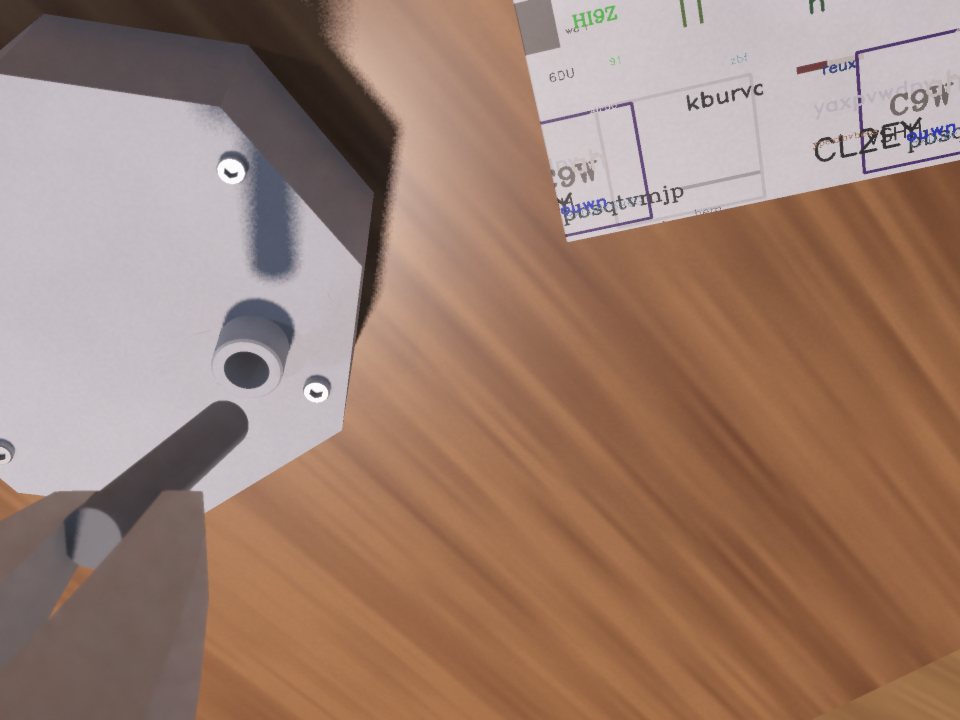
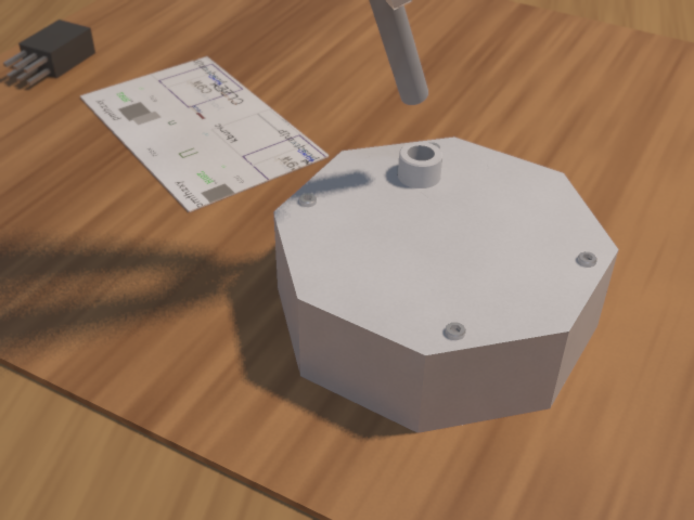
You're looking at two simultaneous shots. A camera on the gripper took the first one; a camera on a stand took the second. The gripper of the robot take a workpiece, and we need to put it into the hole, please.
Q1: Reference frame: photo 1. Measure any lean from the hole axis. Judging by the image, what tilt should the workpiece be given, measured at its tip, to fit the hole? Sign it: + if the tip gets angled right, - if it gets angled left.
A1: -13°
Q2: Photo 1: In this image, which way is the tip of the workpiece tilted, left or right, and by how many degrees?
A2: Right, 13 degrees
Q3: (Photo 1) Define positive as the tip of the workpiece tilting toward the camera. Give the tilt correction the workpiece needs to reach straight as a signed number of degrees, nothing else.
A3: 18
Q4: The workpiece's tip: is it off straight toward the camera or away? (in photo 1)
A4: Away, by 18°.
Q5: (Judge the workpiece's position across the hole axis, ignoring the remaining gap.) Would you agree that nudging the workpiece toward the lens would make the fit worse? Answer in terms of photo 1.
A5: Yes
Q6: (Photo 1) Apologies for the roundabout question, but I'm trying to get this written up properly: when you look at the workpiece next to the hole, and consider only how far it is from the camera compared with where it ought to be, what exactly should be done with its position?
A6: Move it farther from the camera
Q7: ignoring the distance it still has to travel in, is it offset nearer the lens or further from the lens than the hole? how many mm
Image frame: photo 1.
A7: nearer the lens, 3.0 mm
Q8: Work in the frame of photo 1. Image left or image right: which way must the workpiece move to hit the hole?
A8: Image right
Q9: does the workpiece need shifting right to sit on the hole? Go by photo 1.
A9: yes
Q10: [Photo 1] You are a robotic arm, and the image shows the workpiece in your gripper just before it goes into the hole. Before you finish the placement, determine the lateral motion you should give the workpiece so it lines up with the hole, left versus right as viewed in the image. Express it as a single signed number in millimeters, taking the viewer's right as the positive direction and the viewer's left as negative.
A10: +0.9 mm
